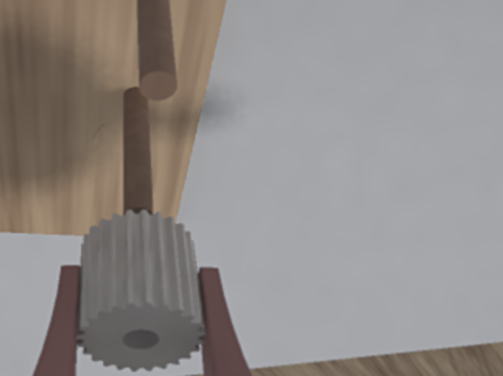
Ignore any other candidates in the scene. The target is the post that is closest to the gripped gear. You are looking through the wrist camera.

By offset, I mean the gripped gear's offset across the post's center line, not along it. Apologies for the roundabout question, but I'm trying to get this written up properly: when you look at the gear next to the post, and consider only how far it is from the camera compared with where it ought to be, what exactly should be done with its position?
Move it closer to the camera
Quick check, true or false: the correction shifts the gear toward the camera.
True
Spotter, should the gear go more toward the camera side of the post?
Yes
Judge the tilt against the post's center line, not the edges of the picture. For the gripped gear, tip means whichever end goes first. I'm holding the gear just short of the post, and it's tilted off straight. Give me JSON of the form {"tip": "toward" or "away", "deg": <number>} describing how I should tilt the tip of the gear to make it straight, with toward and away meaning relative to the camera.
{"tip": "toward", "deg": 5}
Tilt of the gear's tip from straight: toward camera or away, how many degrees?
Away, 5°
